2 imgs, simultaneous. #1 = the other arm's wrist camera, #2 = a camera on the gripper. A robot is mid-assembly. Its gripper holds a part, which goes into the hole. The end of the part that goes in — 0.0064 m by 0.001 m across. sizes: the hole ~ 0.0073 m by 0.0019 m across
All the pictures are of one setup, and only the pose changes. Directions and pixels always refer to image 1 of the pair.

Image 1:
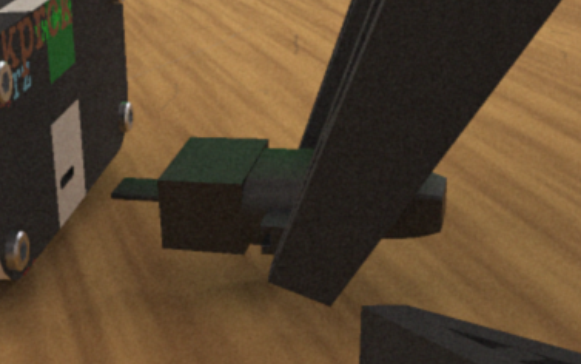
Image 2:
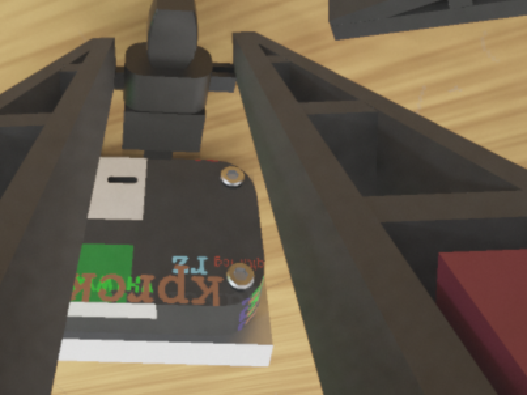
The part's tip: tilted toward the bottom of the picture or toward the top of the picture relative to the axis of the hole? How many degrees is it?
1° up

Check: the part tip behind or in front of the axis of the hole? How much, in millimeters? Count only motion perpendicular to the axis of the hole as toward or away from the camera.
8.5 mm in front

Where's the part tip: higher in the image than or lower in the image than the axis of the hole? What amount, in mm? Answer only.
1.4 mm lower

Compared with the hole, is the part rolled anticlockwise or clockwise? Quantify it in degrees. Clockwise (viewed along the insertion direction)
2° anticlockwise

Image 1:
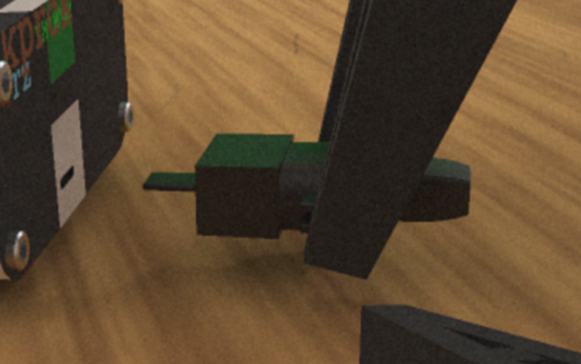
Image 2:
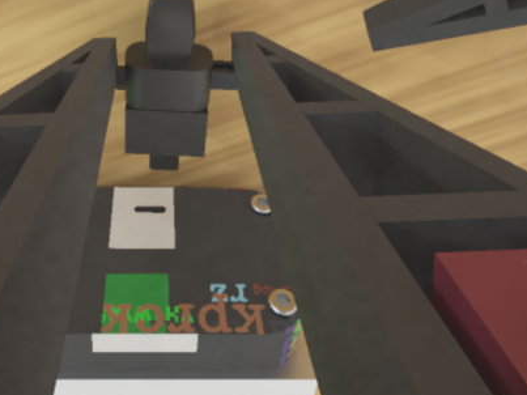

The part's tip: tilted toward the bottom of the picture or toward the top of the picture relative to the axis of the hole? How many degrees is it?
0°

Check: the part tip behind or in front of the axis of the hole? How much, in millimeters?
2.9 mm in front

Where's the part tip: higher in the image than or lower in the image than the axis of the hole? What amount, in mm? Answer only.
0.2 mm lower

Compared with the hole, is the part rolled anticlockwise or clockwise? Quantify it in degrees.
2° clockwise

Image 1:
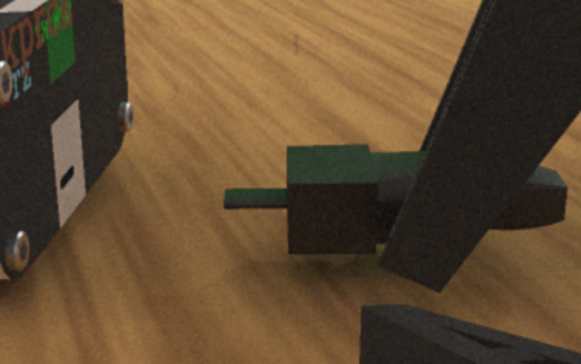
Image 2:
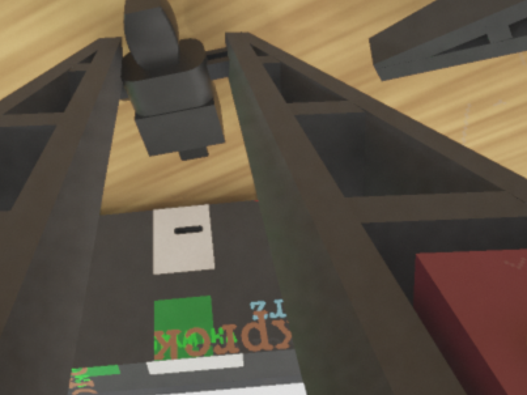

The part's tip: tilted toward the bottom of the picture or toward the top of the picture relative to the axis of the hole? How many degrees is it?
3° down

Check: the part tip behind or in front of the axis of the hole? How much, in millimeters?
3.2 mm in front

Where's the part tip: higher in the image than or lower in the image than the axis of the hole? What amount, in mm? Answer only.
2.6 mm lower

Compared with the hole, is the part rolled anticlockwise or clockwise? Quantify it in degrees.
1° clockwise
